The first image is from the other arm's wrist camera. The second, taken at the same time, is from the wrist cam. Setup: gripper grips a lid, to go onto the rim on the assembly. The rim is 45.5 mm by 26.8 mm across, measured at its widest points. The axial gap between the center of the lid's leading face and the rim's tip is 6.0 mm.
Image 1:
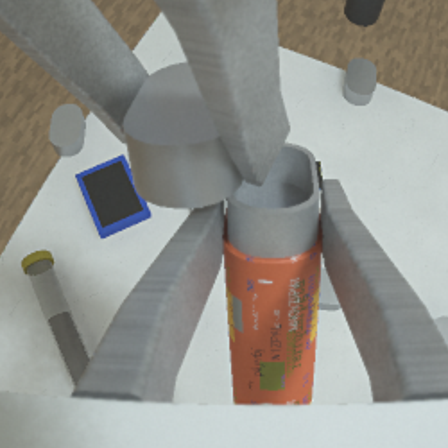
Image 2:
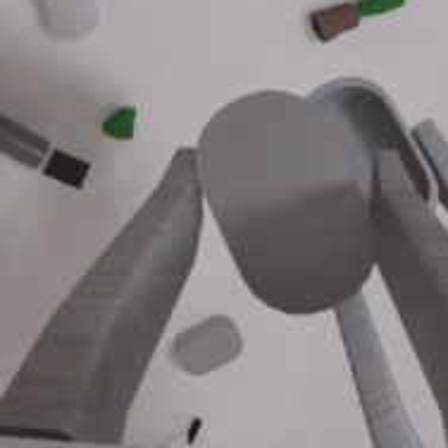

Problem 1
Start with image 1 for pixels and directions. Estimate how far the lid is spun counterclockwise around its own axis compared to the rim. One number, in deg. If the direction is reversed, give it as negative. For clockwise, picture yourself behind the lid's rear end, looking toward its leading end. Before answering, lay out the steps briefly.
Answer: Across its leading end, its midline runs from [144, 155] to [247, 157]
Matched to the rim, that would run from [143, 157] to [248, 155]
So it's rolled about 4° clockwise
So: -4

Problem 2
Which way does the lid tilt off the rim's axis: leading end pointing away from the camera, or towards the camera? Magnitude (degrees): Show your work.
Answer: If it were straight, the lid would be seen about 64° from end-on
It's seen about 57° from end-on
Its rear end leans 64 - 57 = 7° towards the camera, so its leading end points away from the camera
So: Away, 7°

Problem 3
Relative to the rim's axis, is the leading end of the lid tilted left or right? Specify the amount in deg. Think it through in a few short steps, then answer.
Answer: Leading end at [195, 156]
10 mm back along its center line: [192, 127]
If it were straight, that would be at [193, 125]
The difference has a component of 0.7 px left
At about 3.46 px/mm, that's 0.7 / 3.46 = 0.2 mm
Its rear end leans asin(0.2 / 10) = 1° that way, so its leading end points right
So: Right, 1°

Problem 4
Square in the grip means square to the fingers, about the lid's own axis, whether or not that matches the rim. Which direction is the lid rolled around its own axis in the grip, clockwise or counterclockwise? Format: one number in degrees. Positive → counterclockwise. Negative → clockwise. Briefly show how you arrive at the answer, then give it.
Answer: Across its leading end, its midline runs from [144, 155] to [247, 157]
Square in the fingers, that would run from [154, 144] to [240, 170]
So it's rolled about 25° counterclockwise
So: 25
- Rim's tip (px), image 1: [272, 173]
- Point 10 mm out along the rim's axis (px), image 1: [272, 143]
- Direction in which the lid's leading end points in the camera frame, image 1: [0.01, 0.77, 0.64]
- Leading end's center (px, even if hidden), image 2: [286, 202]
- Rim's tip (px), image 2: [366, 160]
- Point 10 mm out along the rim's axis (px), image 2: [368, 153]
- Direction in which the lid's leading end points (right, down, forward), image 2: [-0.03, 0.01, 1.00]
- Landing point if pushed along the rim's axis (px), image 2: [287, 204]
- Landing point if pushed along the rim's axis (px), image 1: [196, 174]

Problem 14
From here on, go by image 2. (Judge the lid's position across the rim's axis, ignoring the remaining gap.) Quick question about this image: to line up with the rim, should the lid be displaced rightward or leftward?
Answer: It should be displaced rightward.

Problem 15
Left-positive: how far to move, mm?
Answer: -20.0 mm
